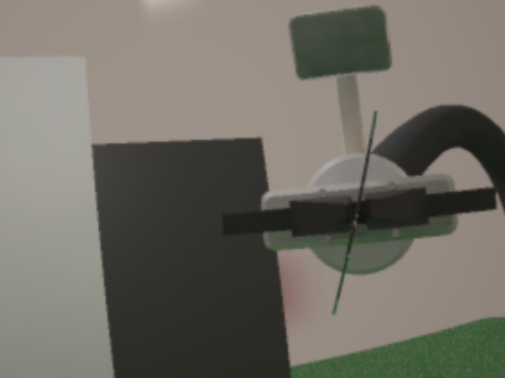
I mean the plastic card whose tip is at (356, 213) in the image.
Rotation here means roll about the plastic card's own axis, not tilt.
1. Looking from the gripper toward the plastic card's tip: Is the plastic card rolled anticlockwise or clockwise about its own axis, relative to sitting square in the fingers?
anticlockwise
